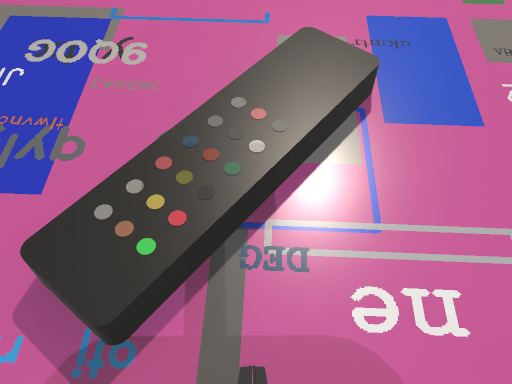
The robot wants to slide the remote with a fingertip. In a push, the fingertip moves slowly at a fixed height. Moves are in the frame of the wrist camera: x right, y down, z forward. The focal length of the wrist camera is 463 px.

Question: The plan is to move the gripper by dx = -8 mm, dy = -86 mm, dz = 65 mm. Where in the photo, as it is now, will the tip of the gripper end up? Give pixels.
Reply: (236, 138)

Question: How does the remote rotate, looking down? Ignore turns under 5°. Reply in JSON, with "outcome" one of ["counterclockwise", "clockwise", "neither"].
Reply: {"outcome": "neither"}
